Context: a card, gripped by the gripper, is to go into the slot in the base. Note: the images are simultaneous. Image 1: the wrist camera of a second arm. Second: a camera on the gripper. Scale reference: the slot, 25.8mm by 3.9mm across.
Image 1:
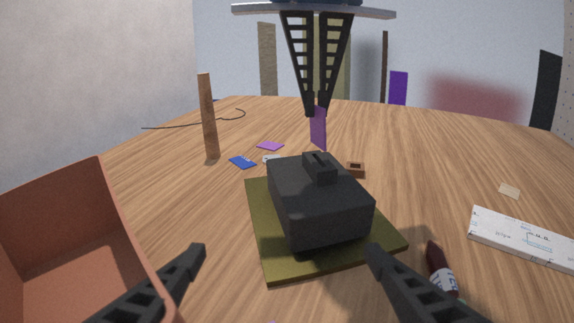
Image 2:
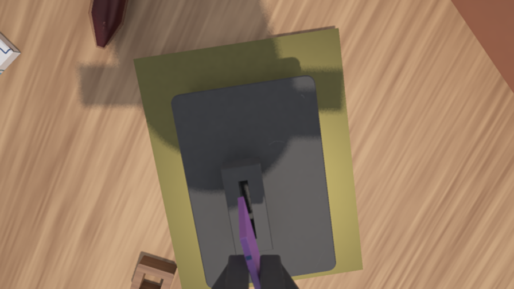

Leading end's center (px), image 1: (318, 146)
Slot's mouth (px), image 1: (318, 159)
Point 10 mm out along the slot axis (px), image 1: (319, 148)
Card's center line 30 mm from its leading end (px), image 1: (316, 108)
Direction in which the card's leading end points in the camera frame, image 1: [0.07, 0.91, 0.41]
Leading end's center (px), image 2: (248, 225)
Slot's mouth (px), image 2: (247, 210)
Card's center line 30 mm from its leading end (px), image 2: (253, 271)
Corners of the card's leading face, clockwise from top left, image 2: (237, 197), (243, 196), (259, 252), (254, 254)
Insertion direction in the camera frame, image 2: [-0.03, -0.17, 0.98]
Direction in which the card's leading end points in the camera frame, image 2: [-0.07, -0.19, 0.98]
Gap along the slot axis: 10.7 mm
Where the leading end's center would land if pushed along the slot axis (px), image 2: (248, 214)
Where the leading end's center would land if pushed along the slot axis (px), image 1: (317, 158)
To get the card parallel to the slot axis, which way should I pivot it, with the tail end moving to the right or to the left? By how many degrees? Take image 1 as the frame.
Right, 3 degrees
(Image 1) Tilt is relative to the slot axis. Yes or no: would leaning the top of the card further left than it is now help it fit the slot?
no
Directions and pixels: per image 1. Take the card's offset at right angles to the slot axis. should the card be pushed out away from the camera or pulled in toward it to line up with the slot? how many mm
pulled in toward the camera, 1.7 mm
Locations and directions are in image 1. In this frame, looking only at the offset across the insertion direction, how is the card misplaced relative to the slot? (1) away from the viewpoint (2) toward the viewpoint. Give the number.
1
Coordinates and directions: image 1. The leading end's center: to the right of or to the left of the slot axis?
Left
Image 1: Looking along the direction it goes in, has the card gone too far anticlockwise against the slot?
Yes
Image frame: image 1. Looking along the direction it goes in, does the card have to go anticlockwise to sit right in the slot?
No
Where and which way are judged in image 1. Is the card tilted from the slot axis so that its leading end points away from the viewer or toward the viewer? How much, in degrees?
Toward, 1 degree
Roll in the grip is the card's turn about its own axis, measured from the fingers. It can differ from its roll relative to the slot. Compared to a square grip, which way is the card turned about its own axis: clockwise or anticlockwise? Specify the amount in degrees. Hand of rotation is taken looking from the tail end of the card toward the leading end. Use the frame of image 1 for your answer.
Anticlockwise, 15 degrees
